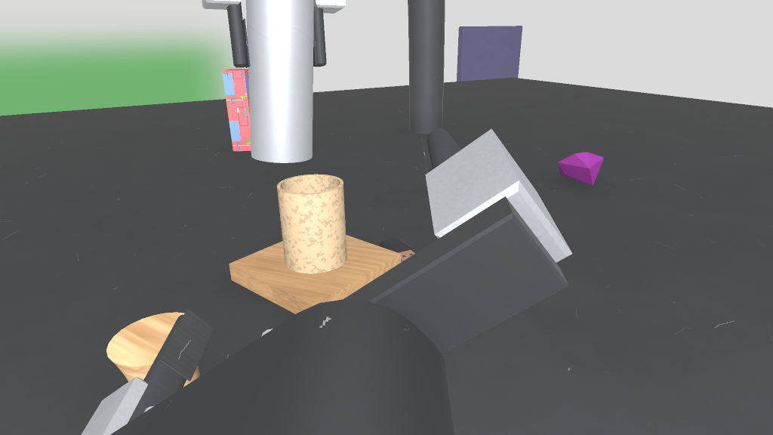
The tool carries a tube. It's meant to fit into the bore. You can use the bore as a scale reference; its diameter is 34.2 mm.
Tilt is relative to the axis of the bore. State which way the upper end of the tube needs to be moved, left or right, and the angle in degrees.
Left, 5 degrees
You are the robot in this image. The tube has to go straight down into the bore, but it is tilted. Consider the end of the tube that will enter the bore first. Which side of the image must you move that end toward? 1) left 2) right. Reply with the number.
2
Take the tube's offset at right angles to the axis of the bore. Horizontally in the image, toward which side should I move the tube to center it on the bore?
The right.
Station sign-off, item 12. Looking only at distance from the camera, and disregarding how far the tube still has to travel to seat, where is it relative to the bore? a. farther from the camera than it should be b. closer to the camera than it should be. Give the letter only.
a
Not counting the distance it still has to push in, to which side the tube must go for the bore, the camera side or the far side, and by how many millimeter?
To the camera side, 4.2 mm.
